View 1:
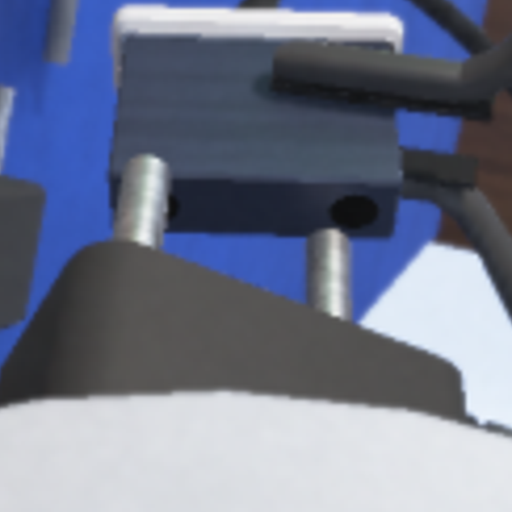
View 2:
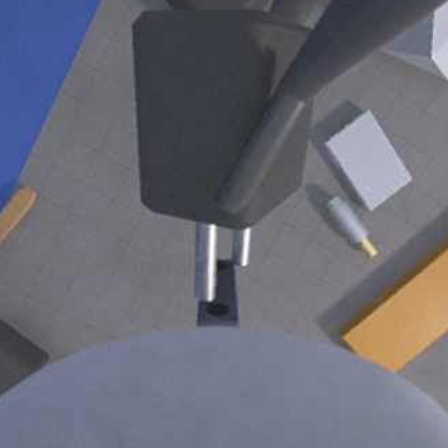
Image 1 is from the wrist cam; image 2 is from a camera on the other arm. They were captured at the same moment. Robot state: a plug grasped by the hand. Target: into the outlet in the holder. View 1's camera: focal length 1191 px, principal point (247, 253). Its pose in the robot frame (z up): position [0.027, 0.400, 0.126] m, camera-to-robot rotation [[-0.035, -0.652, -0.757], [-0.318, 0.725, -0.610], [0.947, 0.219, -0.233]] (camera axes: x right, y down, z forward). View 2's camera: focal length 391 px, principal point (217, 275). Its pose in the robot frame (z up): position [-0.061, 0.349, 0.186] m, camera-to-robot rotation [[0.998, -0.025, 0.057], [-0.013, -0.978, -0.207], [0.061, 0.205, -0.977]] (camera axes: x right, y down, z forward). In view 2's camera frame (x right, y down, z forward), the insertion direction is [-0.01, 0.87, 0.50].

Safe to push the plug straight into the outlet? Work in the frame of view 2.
Not yet. Tilt the plug's rear end 2 degrees left, pivoting on its leading end. Twist it 26 degrees counterclockwise, as seen from its rear end. Move the plug 1.3 mm left and 1.4 mm towards the camera. Then slide it straight in.
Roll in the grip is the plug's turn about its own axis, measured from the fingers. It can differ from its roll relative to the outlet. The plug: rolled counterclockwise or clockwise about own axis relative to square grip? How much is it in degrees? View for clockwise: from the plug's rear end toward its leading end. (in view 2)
26 degrees clockwise
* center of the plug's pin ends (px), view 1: (239, 206)
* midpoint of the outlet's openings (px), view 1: (254, 208)
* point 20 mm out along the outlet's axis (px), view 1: (251, 381)
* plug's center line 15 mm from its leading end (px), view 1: (231, 329)
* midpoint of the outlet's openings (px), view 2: (218, 285)
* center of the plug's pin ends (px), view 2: (223, 279)
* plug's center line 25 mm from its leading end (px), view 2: (229, 170)
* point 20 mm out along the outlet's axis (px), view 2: (218, 201)
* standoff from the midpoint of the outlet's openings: 0.9 mm
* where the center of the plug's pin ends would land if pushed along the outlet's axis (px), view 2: (223, 282)
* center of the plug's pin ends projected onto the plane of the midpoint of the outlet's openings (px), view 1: (240, 199)
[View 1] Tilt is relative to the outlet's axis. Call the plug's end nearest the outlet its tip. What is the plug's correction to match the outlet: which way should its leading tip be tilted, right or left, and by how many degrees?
Left, 2 degrees
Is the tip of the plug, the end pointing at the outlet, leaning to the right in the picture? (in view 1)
Yes
